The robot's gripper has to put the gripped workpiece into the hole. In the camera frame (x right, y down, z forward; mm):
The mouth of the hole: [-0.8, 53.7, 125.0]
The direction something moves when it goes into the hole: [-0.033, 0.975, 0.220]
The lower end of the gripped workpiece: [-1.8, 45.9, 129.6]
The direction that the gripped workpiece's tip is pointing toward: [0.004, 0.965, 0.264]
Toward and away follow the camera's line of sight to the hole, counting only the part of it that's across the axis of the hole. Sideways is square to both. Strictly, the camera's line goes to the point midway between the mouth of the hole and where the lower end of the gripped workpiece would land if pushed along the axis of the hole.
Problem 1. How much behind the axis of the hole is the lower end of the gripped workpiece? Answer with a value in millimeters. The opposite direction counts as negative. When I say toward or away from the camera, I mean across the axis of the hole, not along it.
6.2

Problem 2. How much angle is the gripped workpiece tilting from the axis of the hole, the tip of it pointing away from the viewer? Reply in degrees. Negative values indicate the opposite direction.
3

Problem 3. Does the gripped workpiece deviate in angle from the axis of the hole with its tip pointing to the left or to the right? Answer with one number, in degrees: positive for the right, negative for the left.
2

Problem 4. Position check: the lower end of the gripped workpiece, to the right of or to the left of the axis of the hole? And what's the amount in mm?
left, 1.4 mm
